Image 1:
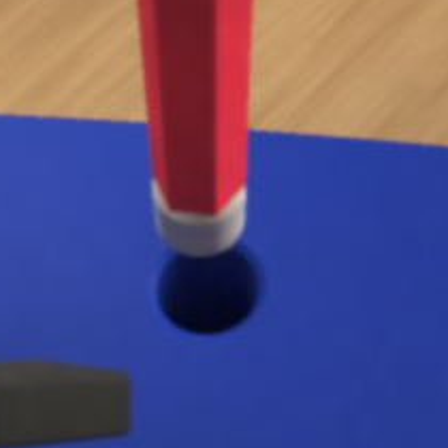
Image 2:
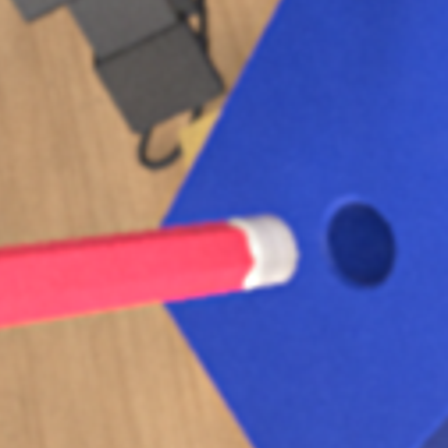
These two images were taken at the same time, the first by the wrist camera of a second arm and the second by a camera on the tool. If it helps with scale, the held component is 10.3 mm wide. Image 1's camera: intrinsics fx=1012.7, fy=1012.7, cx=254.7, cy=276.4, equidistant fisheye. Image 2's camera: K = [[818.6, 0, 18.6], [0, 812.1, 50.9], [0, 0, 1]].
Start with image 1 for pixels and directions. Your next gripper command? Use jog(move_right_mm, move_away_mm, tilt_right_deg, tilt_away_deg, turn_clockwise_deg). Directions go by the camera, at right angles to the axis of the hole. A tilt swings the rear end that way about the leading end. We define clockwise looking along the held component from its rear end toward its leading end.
jog(-0.3, 0.9, -3, 1, 0)
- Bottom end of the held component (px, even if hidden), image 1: [199, 222]
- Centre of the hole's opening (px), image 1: [206, 285]
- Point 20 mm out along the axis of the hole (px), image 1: [194, 201]
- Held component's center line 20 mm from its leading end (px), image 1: [196, 116]
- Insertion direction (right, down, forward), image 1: [0.03, 0.49, 0.87]
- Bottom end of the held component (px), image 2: [276, 247]
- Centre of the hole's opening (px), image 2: [355, 243]
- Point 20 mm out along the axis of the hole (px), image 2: [266, 250]
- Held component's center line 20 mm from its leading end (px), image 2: [172, 262]
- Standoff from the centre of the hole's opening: 16.9 mm
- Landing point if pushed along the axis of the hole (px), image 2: [351, 241]
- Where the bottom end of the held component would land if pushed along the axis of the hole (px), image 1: [209, 290]
